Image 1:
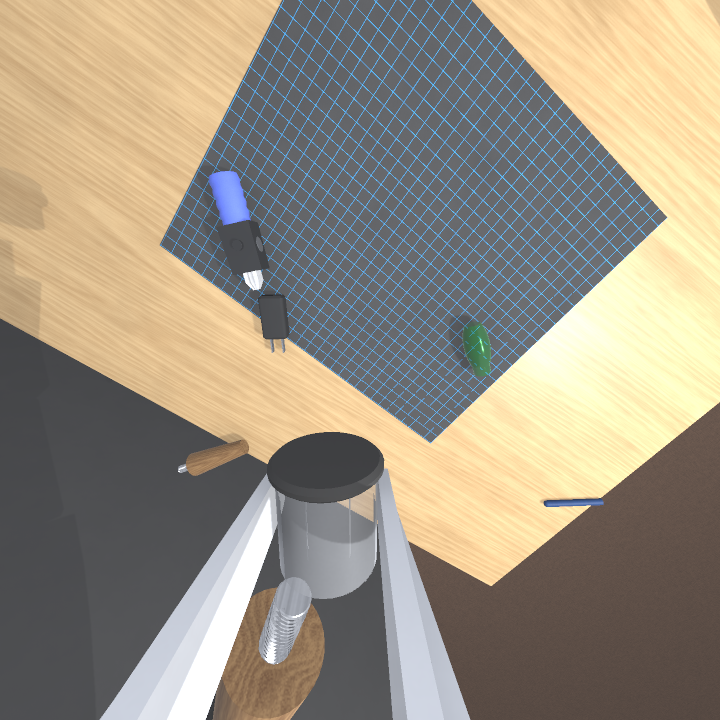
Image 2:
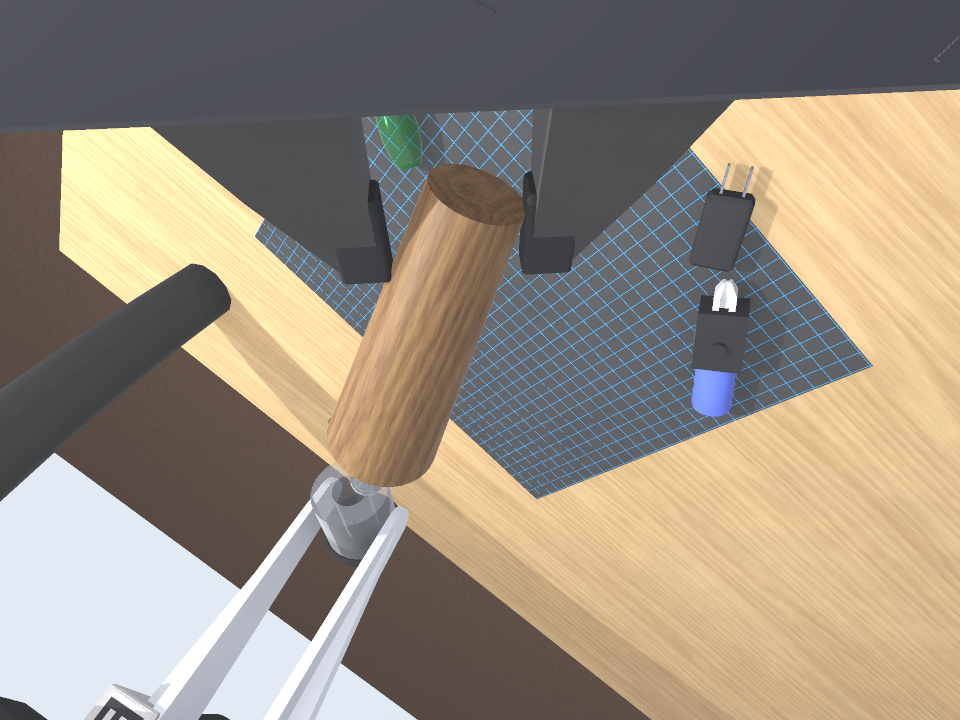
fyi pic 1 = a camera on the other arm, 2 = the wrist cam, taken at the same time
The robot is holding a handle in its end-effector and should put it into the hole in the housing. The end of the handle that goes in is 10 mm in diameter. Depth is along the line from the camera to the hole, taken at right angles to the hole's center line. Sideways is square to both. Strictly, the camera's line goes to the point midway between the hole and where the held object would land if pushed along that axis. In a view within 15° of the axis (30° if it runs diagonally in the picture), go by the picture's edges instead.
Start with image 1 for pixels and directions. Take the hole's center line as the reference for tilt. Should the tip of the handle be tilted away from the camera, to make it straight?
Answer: Yes
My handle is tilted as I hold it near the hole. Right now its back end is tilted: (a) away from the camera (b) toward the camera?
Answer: a
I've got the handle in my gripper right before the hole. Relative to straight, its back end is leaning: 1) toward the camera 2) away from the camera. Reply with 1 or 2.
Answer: 2
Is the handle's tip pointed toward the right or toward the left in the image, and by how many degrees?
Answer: Toward the right, 16°
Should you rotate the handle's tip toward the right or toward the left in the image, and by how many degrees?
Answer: Toward the left, 16°
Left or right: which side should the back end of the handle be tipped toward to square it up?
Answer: Right
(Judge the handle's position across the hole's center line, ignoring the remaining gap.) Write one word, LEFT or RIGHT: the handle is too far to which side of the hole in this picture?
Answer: LEFT
